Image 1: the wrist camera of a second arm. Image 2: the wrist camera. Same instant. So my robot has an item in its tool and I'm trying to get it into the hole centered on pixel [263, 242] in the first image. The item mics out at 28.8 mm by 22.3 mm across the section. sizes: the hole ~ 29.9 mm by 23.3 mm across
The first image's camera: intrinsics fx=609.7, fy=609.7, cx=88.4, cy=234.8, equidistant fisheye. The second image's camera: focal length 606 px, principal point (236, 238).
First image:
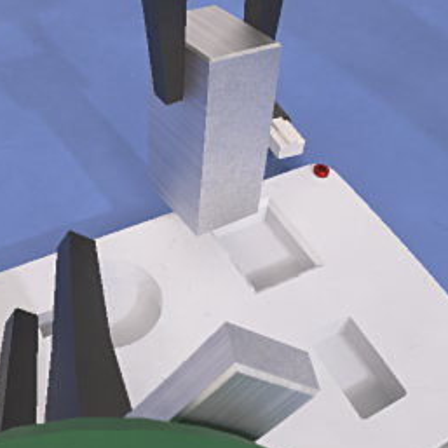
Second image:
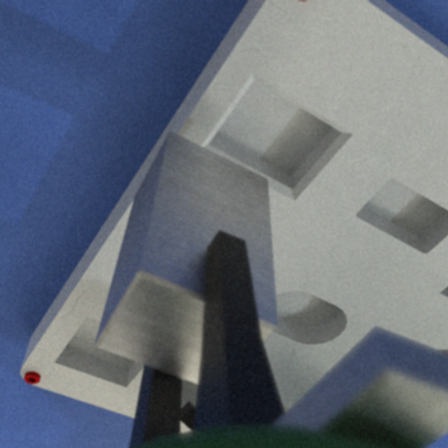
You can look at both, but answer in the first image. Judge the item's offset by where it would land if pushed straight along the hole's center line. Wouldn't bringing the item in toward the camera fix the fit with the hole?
Yes

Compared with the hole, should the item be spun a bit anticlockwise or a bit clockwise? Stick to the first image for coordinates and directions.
clockwise

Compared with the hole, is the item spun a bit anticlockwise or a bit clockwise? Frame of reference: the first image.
anticlockwise

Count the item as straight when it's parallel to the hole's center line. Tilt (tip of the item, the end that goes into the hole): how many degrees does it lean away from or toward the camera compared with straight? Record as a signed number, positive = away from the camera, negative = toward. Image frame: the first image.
-4°

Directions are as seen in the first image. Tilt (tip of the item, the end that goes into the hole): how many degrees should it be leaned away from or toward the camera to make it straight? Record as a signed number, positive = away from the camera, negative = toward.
4°

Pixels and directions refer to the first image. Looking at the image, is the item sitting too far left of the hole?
Yes

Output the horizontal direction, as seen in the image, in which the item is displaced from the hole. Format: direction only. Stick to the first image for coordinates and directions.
left

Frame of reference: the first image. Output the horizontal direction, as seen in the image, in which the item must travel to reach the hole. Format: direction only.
right
